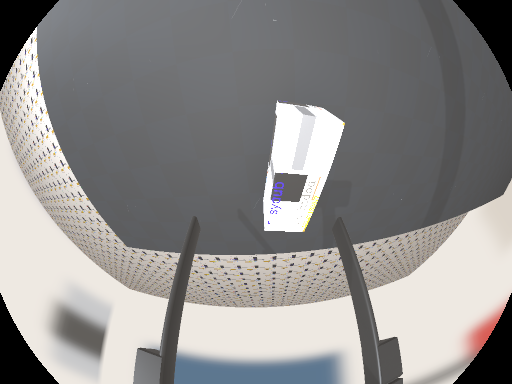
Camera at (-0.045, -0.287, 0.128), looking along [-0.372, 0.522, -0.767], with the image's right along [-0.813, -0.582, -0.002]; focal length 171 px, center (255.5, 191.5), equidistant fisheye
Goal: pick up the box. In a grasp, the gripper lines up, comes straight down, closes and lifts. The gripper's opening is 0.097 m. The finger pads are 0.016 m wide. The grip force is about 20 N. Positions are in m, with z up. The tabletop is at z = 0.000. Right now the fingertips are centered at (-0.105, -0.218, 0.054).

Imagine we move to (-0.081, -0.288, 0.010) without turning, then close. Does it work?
Yes.
